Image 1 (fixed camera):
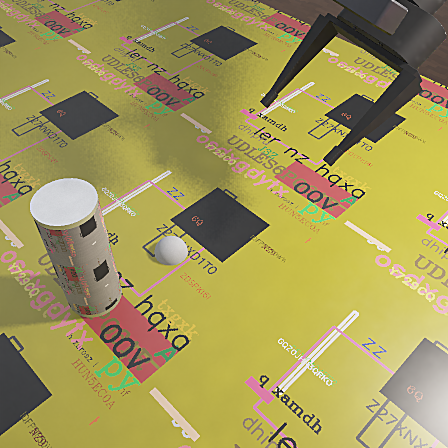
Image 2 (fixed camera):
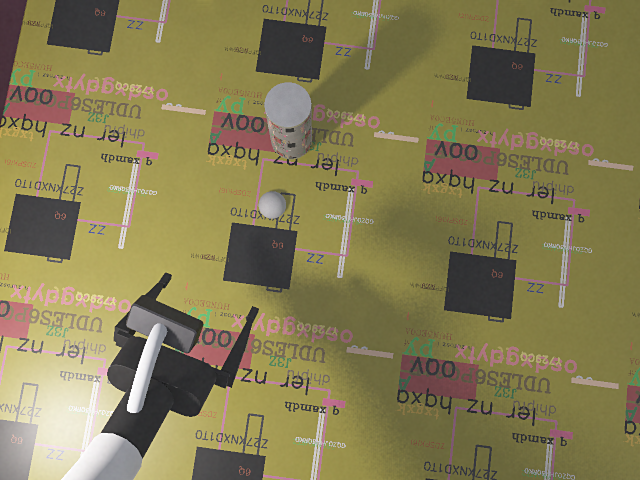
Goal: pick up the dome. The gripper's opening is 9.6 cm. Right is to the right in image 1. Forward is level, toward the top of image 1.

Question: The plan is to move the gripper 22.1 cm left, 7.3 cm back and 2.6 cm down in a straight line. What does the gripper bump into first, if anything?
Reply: The can
